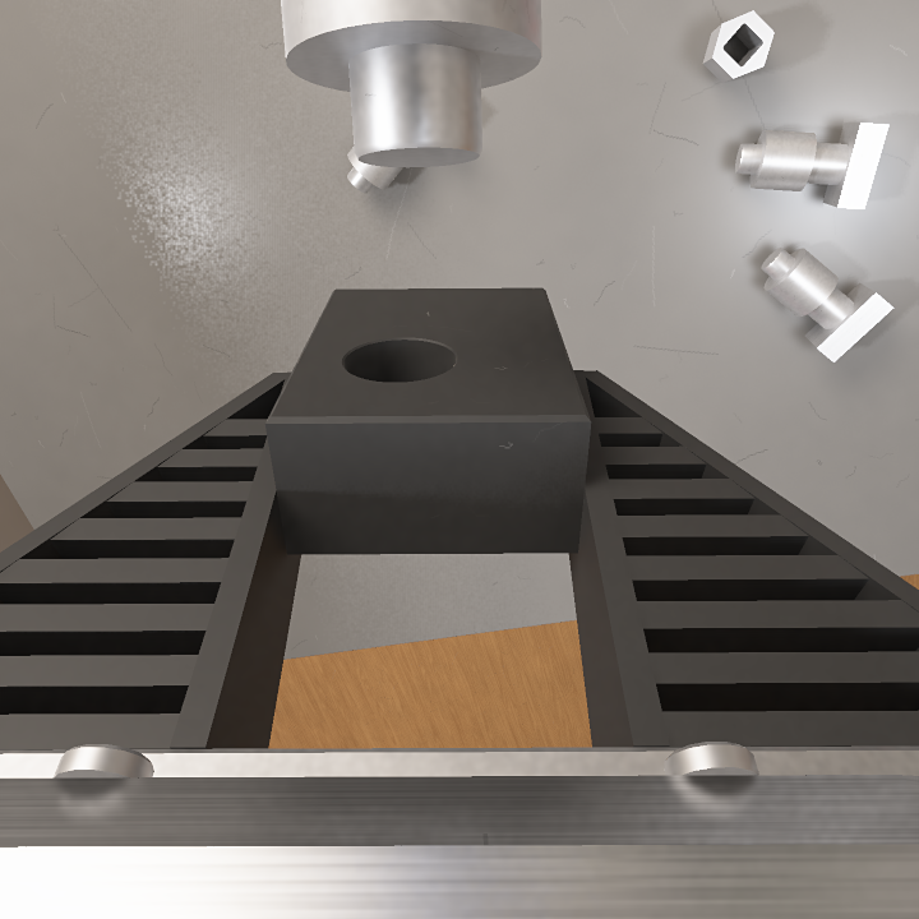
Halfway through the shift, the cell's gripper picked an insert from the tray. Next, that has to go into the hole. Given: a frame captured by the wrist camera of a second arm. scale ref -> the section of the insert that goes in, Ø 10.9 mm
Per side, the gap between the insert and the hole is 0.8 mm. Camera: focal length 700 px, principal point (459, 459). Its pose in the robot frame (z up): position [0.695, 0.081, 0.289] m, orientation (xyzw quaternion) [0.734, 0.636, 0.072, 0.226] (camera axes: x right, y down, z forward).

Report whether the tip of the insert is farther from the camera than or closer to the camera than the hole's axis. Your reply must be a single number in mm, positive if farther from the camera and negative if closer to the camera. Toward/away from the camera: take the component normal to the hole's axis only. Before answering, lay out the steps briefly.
Tip at (419, 158), hole at (400, 358)
Gap along the axis ≈ 21.6 mm
Pushed straight in, it lands at (426, 387)
Its miss has a component of 30.1 px closer to the camera
Scale that way ≈ 3.79 px/mm
Offset = 30.1 / 3.79 = 7.9 mm
So: -7.9
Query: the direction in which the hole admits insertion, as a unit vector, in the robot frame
[0.98, -0.19, -0.09]
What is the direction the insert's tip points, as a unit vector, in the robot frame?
[0.98, -0.11, 0.18]
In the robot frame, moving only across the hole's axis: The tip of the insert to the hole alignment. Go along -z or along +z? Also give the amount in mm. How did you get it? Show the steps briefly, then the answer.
Move right ≈ -2.7 mm, along [0.16, 0.95, -0.25]
Move farther from the camera ≈ 8.0 mm, along [-0.14, -0.23, -0.96]
z: -2.7 × -0.25 + 8.0 × -0.96 = -7.0 mm
So: 7.0 mm -z
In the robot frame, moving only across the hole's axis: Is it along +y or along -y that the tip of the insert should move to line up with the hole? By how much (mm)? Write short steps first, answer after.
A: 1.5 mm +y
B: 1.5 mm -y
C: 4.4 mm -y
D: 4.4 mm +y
Move right ≈ -2.7 mm, along [0.16, 0.95, -0.25]
Move farther from the camera ≈ 8.0 mm, along [-0.14, -0.23, -0.96]
y: -2.7 × 0.95 + 8.0 × -0.23 = -4.4 mm
So: C
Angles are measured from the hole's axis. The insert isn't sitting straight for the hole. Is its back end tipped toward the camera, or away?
Away
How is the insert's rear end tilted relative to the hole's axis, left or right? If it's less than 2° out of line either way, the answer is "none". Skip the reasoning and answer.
none
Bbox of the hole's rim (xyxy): [343, 338, 455, 381]
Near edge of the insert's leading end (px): (419, 147)
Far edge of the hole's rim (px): (400, 338)
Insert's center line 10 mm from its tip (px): (413, 27)
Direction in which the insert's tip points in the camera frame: [0.03, 0.97, 0.26]
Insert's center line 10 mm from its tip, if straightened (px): (414, 20)
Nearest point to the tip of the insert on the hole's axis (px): (388, 147)
